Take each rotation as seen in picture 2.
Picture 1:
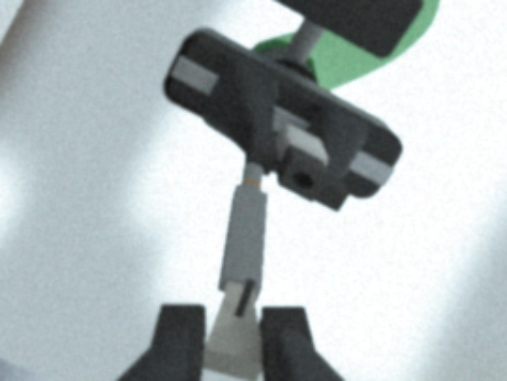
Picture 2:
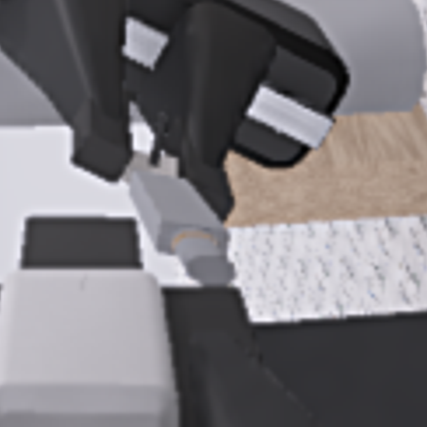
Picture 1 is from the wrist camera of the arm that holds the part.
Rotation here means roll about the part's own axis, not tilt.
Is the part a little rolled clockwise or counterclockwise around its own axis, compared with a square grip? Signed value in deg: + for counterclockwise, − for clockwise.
+15
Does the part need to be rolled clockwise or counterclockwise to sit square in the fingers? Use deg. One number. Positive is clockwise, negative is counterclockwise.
+15
